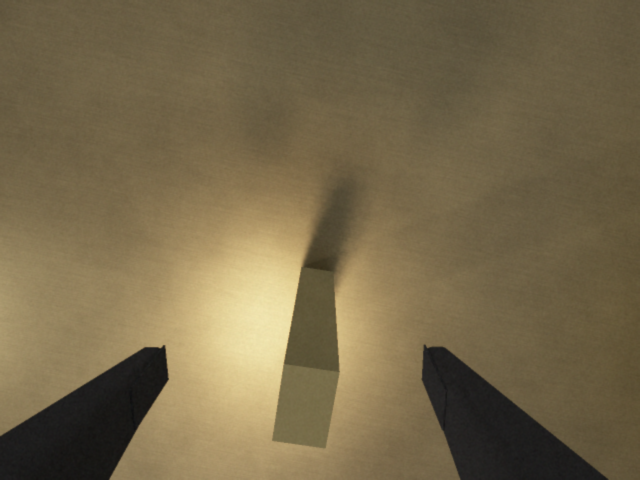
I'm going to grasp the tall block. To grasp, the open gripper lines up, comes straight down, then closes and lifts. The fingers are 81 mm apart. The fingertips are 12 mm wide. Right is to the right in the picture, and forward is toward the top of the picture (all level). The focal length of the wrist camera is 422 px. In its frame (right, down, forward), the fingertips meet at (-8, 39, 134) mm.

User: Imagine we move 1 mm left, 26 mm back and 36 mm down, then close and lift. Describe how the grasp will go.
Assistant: It's held firmly, and lifts cleanly.

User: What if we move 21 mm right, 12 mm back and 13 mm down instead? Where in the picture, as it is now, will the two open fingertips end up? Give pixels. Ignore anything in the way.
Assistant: (241, 373) and (470, 373)

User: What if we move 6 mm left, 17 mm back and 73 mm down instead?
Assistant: (212, 318) and (376, 317)

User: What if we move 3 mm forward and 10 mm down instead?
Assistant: (177, 339) and (416, 339)

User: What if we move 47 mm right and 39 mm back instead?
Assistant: (315, 468) and (556, 468)
